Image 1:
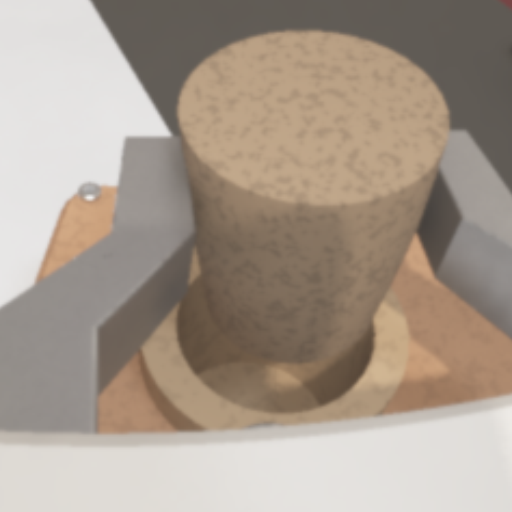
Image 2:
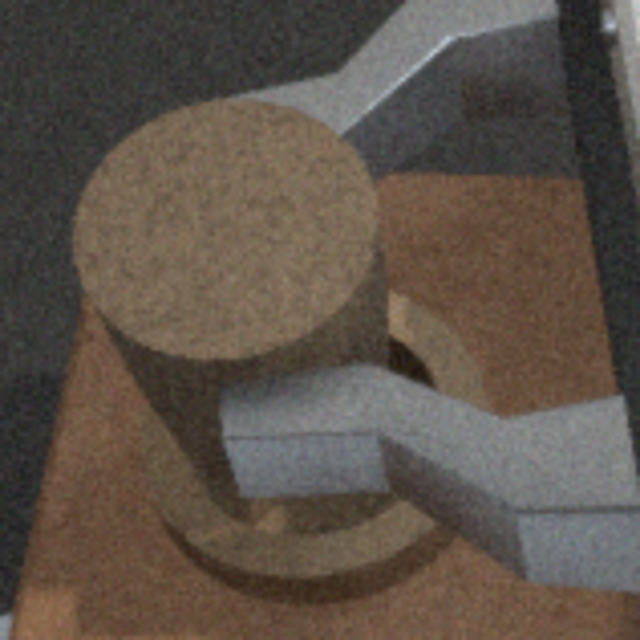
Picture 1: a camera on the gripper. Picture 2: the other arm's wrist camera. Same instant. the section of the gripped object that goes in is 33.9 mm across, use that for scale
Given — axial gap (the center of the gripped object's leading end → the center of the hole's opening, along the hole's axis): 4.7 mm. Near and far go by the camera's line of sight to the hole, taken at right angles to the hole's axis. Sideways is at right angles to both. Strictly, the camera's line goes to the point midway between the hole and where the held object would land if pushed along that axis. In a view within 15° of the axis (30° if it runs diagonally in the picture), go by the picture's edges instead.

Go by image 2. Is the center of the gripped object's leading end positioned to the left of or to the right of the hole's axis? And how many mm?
left, 3.4 mm
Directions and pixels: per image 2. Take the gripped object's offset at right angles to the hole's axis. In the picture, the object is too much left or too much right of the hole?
Too much left
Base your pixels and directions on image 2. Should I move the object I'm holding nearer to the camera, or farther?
I should move it nearer.
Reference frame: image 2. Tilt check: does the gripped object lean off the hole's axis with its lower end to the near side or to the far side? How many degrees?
far side, 5 degrees
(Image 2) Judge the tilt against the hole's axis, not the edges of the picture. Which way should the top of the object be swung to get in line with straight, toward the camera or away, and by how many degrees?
Away from the camera, 5°
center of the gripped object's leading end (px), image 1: (292, 290)
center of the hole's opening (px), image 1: (277, 325)
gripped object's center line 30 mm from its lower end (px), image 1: (309, 159)
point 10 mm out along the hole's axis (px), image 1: (286, 289)
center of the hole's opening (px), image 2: (313, 424)
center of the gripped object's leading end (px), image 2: (278, 392)
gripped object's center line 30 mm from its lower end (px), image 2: (239, 270)
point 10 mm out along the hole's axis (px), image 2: (302, 381)
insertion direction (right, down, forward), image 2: [0.04, 0.50, 0.87]
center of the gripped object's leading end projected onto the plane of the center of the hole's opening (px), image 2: (283, 412)
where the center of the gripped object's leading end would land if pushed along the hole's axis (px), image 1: (287, 306)
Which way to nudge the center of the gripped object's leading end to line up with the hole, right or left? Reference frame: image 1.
left
